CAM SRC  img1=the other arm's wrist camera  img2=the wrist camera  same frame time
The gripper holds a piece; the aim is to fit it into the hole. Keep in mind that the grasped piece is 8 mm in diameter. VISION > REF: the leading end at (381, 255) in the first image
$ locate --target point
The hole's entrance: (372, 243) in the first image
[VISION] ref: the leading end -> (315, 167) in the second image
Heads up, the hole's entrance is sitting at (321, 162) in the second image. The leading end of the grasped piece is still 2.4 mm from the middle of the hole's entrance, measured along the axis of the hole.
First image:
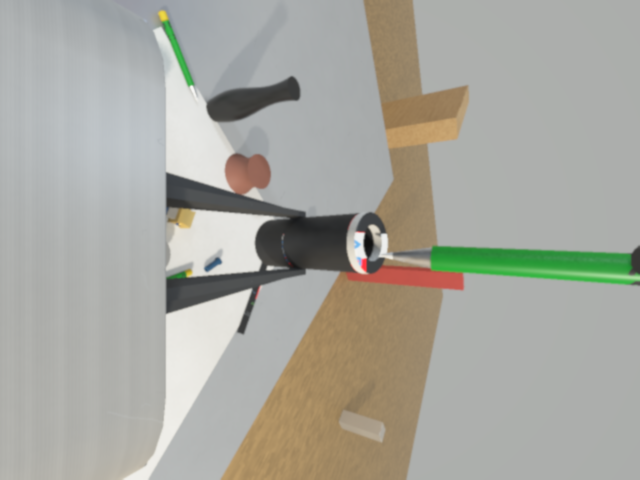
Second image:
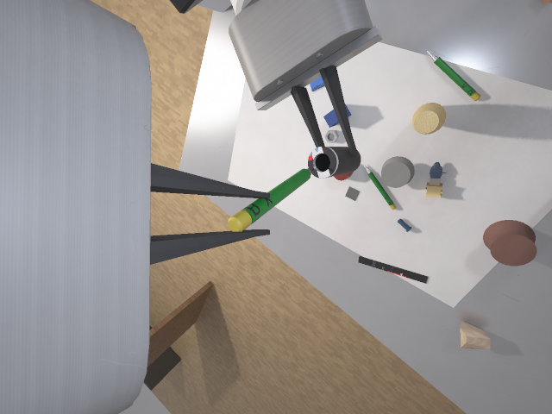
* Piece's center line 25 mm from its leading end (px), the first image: (460, 259)
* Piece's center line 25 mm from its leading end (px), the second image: (299, 178)
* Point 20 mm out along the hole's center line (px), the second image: (307, 164)
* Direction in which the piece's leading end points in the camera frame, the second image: [0.51, -0.41, 0.76]
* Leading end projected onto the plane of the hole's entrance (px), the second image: (316, 166)
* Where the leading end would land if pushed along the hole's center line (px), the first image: (375, 254)
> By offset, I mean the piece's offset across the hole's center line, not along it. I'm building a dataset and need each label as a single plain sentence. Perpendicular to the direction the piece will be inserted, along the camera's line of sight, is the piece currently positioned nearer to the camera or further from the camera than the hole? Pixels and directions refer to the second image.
It is positioned further from the camera.
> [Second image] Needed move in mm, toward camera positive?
3.7 mm
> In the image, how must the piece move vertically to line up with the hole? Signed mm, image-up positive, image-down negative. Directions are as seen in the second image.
+2.5 mm
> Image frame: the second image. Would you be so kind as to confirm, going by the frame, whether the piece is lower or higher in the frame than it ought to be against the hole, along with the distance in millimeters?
Lower, 2.5 mm
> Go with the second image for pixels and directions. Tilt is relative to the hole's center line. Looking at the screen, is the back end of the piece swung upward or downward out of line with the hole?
downward
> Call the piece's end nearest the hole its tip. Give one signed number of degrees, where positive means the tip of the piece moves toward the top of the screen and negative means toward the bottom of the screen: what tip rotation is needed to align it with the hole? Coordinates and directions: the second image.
-13.4
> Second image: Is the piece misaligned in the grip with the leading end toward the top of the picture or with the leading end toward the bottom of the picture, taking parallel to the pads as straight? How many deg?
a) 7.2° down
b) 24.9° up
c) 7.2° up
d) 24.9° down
b
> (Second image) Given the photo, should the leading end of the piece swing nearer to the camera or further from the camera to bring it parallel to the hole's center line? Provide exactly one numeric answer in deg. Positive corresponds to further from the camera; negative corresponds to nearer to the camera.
-0.9
